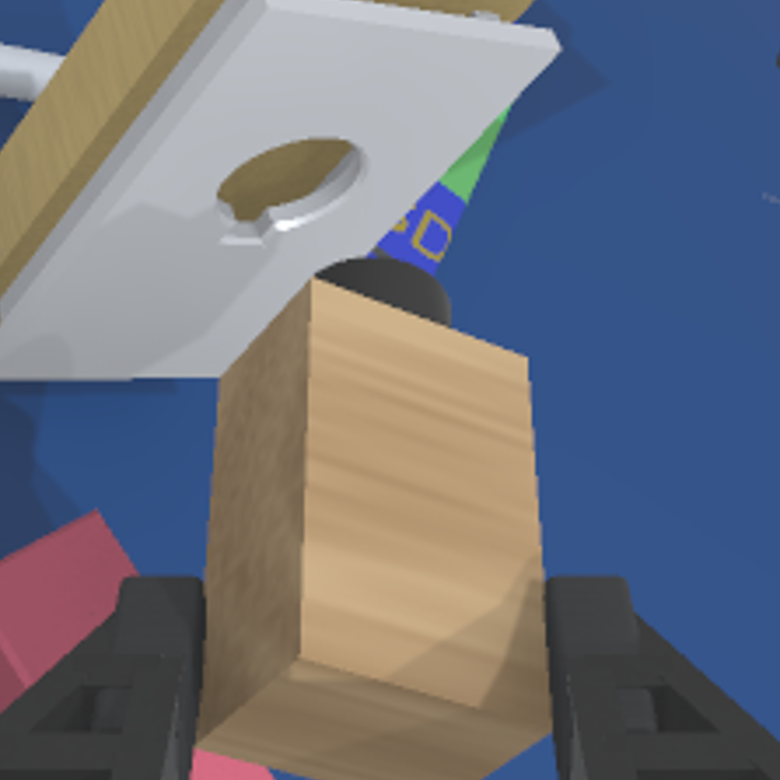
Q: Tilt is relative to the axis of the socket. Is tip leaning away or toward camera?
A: away

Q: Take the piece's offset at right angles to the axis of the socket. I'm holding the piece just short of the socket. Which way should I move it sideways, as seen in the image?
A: Left.

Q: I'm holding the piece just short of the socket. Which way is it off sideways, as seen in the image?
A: Right.

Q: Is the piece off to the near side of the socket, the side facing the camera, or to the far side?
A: near

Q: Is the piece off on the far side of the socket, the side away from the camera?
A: No

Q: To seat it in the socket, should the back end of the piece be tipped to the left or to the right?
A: right

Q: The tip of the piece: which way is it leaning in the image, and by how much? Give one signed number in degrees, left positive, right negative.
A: -16°

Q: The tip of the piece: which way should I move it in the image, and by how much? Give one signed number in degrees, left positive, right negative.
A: 16°
